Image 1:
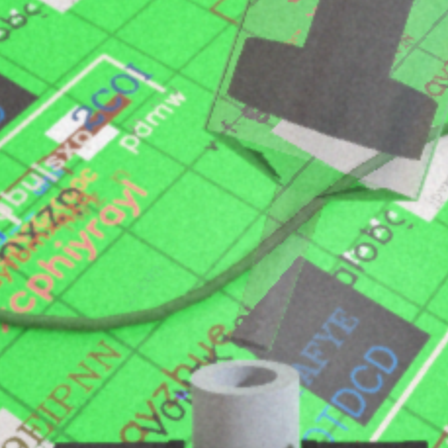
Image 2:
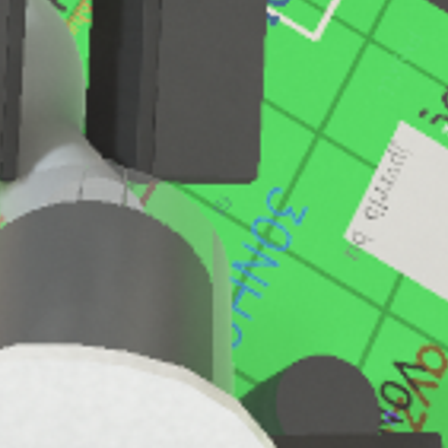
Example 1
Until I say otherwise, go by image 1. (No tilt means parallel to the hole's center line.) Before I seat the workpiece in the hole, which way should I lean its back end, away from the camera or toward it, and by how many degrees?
Toward the camera, by 9 degrees.
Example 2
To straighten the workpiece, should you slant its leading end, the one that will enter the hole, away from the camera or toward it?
away
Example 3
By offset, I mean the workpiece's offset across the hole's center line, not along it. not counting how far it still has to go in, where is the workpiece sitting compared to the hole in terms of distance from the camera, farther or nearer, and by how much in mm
nearer, 8 mm
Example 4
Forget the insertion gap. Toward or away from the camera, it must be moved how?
Away from the camera
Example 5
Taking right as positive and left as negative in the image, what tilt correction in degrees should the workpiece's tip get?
19°
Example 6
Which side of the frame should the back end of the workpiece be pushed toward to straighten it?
Left
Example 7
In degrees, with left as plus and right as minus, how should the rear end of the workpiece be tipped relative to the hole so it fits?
+19°
